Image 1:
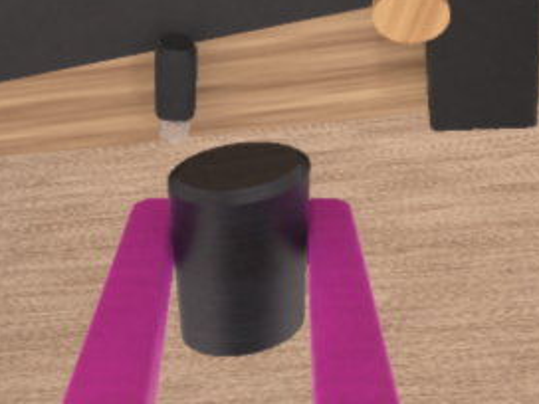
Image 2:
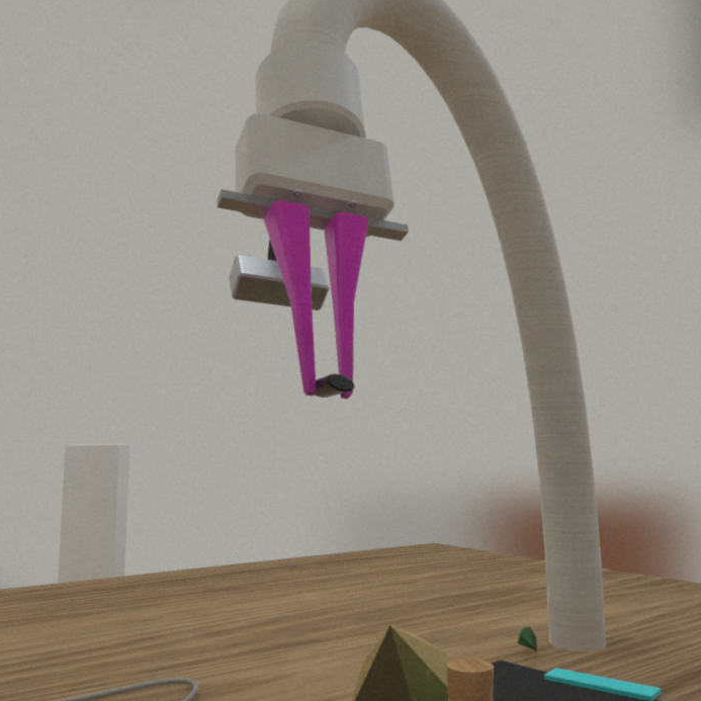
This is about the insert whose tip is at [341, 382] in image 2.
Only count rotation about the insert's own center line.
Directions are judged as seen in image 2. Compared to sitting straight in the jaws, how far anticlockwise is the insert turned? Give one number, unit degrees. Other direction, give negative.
-11.6

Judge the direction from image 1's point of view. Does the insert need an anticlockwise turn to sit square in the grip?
no
